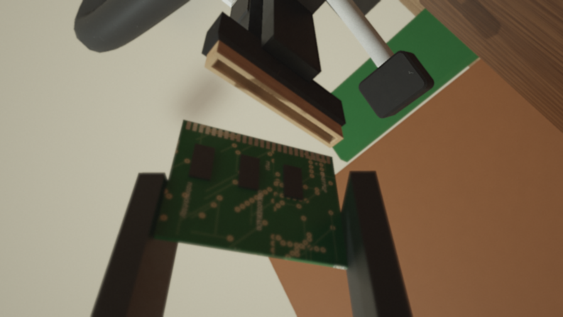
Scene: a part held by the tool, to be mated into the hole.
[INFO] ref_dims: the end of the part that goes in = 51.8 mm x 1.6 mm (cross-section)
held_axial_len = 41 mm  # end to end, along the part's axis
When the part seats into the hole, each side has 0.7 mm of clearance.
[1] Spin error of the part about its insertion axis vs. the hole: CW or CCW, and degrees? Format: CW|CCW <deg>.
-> CCW 20
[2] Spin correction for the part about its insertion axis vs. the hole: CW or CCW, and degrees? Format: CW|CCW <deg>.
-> CW 20
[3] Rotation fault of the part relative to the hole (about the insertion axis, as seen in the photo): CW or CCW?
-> CCW
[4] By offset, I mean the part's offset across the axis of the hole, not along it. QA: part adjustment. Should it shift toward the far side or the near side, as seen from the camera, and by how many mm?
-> Near side, 4.4 mm
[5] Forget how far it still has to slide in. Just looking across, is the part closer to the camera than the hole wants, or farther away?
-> farther away
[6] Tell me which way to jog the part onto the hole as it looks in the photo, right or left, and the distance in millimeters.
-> Right, 6.4 millimeters
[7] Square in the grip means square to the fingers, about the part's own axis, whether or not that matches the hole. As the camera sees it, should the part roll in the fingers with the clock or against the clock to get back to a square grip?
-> against the clock
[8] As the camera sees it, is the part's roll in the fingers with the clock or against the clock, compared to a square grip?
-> with the clock
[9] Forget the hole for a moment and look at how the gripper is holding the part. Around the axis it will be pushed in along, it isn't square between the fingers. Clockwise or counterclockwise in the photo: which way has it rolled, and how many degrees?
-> clockwise, 20 degrees
